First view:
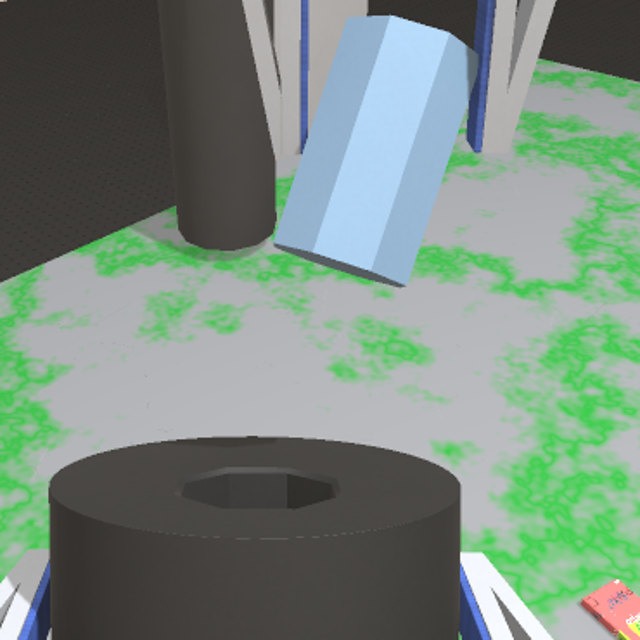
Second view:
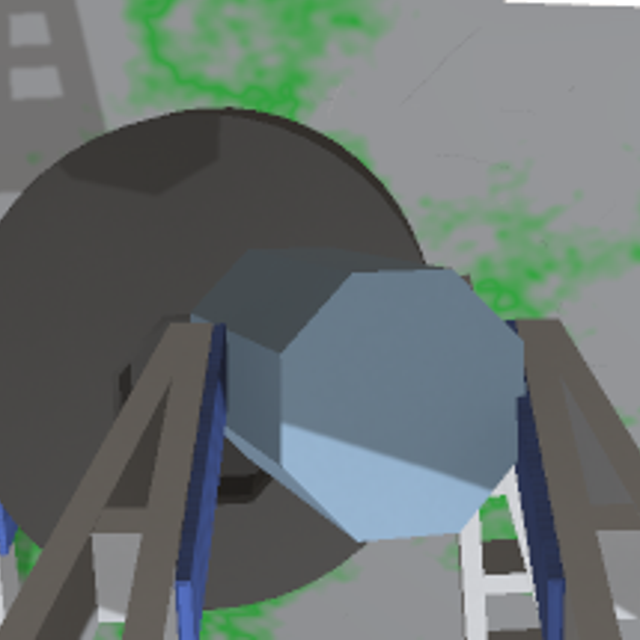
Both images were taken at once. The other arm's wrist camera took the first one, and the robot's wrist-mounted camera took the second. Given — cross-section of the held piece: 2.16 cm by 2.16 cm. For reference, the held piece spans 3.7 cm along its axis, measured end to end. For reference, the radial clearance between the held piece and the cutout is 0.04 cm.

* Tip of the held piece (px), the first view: (338, 265)
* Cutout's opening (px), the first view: (258, 486)
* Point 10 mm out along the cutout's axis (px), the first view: (258, 418)
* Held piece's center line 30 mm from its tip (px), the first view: (397, 85)
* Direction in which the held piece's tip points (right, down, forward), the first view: [-0.31, 0.95, 0.02]
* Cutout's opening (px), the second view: (207, 408)
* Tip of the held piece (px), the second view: (289, 351)
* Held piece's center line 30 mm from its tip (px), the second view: (380, 391)
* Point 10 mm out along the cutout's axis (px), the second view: (199, 427)
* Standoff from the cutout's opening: 32.4 mm
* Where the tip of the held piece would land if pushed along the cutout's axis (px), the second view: (301, 302)
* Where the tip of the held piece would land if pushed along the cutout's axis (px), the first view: (337, 467)
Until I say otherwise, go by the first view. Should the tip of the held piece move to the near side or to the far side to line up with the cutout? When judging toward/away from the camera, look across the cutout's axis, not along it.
Near side
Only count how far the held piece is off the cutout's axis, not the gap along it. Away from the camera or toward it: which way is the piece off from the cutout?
away
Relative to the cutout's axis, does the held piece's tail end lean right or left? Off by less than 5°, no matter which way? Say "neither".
Right
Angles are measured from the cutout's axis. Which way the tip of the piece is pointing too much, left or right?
It points too much to the left.
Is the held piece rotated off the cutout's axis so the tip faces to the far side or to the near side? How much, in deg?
Near side, 4°
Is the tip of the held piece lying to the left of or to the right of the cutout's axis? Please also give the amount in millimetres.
Right, 12.1 mm
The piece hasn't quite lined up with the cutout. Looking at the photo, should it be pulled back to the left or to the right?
It should be pulled back to the left.
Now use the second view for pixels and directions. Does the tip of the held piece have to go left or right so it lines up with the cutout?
Left
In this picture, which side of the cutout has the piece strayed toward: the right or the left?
It has strayed toward the right.
